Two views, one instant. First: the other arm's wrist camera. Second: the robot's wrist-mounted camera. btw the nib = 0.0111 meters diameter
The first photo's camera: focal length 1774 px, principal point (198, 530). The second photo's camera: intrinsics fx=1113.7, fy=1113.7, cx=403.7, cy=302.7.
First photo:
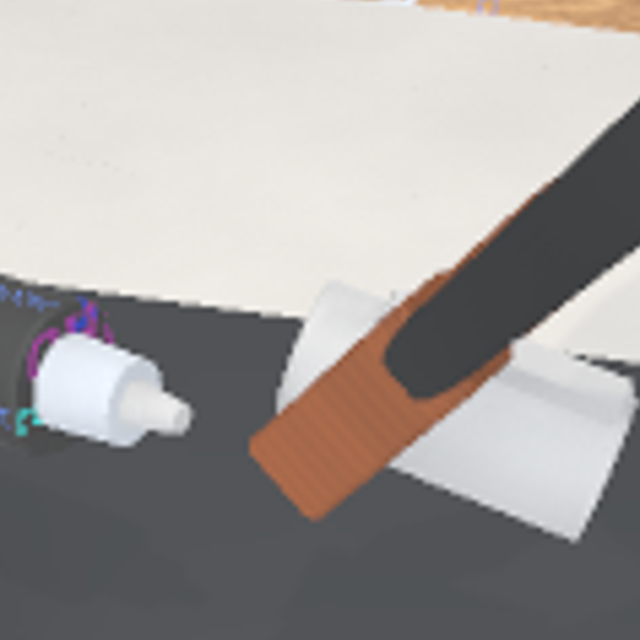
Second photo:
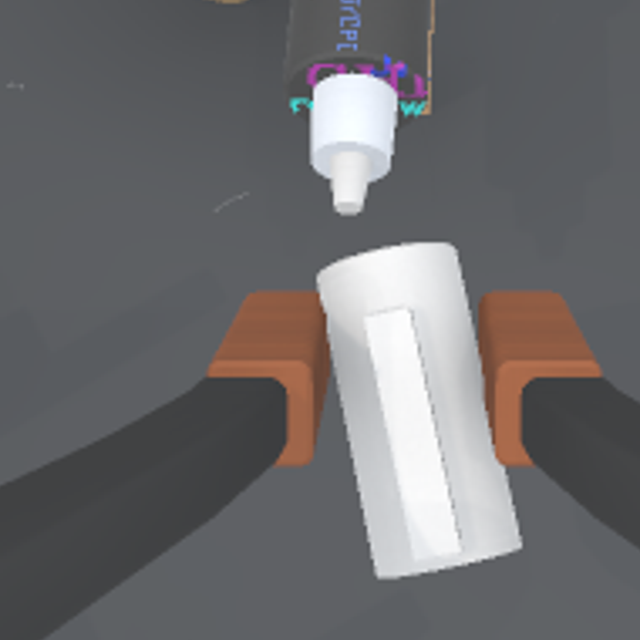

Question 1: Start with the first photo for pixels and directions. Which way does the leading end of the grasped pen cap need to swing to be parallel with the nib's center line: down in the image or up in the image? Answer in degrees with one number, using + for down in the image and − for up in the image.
5
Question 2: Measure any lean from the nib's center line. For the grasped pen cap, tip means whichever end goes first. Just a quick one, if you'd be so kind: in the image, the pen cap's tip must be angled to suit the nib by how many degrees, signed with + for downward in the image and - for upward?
+5°
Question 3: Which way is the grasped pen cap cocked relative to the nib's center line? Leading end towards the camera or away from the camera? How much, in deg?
Towards, 20°
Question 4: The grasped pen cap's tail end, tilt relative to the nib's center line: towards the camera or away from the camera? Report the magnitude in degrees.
Away, 20°
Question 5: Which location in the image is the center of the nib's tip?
(182, 419)
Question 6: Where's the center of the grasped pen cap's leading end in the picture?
(304, 350)
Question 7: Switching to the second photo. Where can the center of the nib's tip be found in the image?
(348, 207)
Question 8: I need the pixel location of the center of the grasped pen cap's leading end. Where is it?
(385, 262)
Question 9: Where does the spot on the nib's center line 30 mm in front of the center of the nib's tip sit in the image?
(332, 440)
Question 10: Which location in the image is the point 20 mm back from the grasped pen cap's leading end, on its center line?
(423, 438)
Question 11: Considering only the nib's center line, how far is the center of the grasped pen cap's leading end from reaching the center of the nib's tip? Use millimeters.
12 mm
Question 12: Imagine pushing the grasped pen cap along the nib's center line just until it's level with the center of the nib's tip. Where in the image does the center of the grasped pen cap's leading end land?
(390, 168)
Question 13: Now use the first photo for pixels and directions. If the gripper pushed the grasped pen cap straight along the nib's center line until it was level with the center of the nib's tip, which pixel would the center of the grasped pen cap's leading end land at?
(209, 321)
